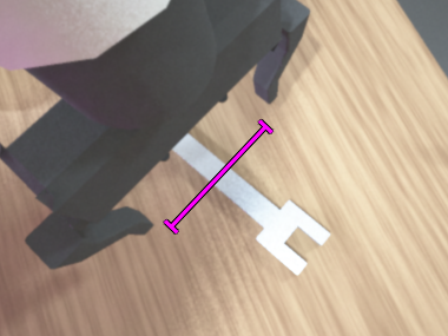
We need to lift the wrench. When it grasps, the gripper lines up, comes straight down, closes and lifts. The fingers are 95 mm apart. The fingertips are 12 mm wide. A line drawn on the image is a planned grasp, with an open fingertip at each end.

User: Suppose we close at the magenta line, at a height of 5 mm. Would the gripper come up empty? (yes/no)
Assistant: no
